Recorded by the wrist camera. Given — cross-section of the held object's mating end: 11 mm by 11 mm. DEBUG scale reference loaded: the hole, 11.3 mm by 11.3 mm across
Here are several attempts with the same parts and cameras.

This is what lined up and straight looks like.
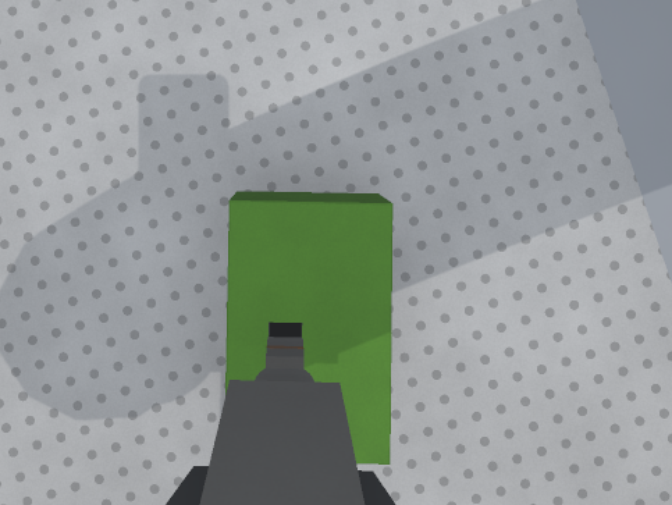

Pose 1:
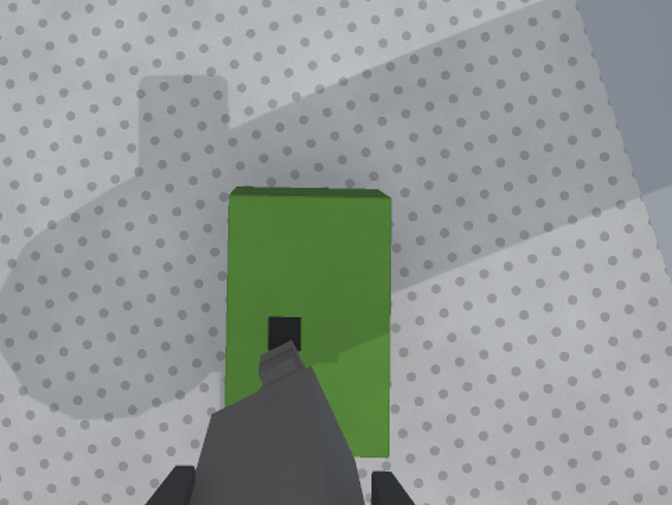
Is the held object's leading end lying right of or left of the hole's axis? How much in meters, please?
0.0000 m
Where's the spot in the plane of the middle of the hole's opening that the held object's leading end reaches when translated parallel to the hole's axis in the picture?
[284, 347]

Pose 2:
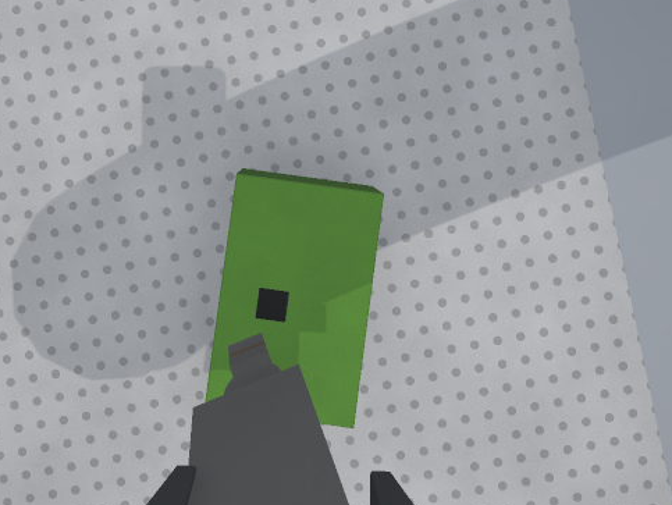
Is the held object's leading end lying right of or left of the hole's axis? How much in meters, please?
0.0051 m left
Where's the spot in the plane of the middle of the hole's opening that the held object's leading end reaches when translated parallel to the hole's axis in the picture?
[256, 320]

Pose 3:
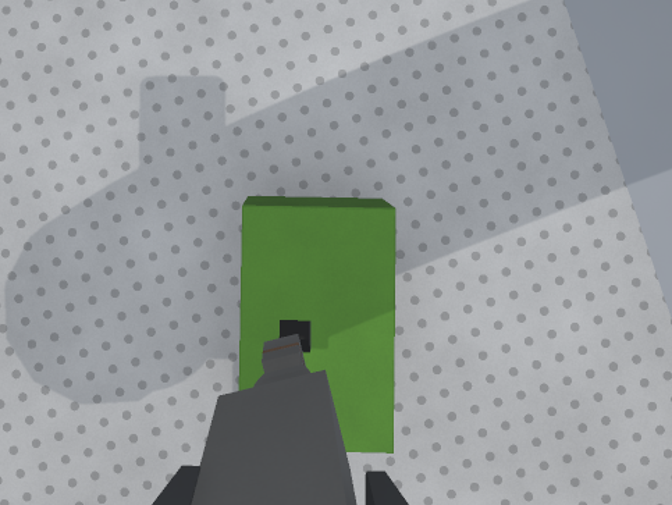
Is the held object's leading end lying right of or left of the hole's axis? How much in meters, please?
0.0033 m left
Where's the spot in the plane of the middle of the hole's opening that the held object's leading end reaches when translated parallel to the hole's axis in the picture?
[285, 326]

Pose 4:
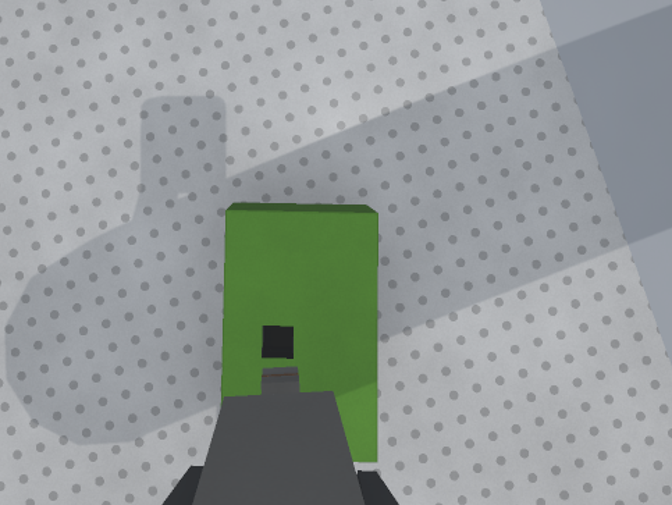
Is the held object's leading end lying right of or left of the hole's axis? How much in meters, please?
0.0017 m right
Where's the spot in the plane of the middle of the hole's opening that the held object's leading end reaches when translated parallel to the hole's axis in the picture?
[282, 356]

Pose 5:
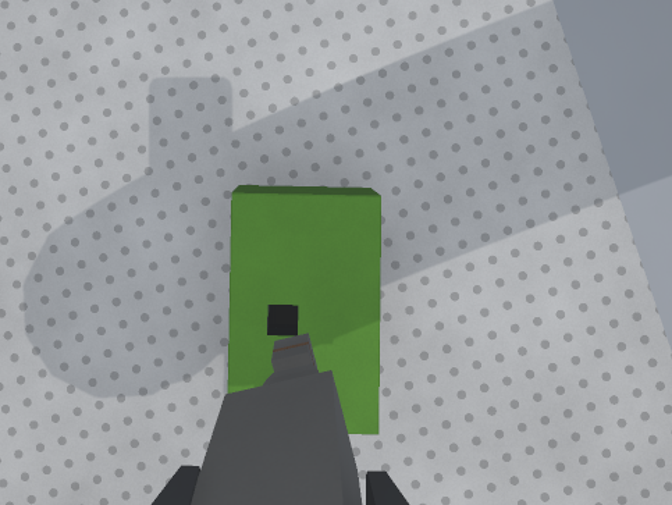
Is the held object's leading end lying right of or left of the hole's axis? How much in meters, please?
0.0048 m right
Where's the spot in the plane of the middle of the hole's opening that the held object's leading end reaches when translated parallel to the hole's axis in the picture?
[295, 321]

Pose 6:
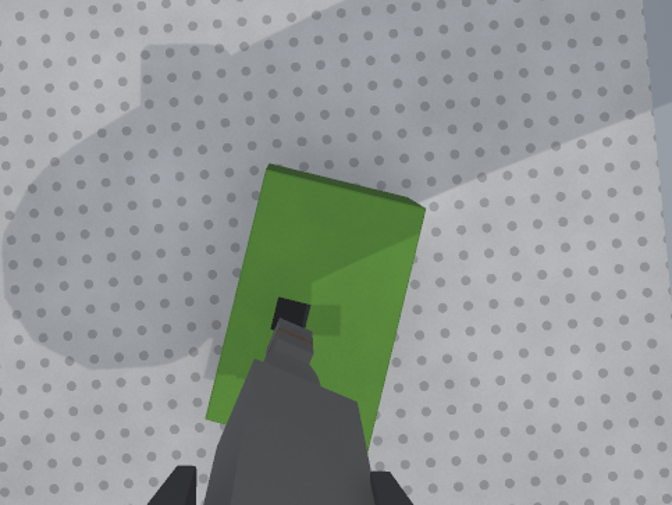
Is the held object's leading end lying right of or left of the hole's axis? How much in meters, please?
0.0005 m left
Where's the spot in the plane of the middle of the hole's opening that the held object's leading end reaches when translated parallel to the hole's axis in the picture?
[289, 325]

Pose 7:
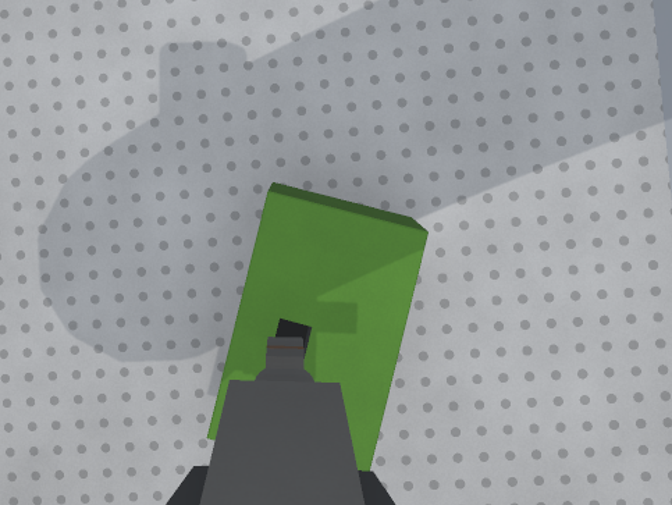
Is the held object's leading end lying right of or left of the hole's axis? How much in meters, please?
0.0019 m left
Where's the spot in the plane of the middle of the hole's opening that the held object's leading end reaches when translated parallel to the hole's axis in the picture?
[286, 338]
